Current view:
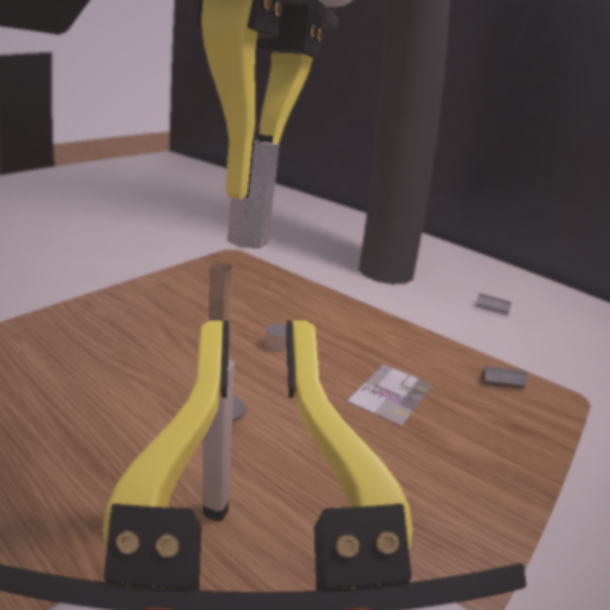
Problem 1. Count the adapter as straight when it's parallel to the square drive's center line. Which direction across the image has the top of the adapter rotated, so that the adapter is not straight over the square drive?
Right
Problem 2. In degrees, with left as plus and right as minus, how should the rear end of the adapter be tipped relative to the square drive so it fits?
+2°
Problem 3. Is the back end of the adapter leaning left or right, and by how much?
Right, 2°
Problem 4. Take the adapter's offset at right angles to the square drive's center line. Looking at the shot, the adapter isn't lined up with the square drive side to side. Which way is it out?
Right
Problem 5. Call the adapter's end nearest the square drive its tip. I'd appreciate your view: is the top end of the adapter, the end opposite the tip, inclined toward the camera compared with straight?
No
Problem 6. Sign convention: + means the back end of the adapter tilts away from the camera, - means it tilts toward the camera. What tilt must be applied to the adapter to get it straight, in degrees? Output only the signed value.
-6
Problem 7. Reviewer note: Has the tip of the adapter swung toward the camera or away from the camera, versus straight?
The tip has swung 6° toward the camera.
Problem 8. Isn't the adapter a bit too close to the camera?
Yes
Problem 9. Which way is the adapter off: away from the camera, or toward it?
toward
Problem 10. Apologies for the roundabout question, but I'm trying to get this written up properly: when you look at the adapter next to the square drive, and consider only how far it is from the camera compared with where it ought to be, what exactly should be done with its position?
Move it farther from the camera
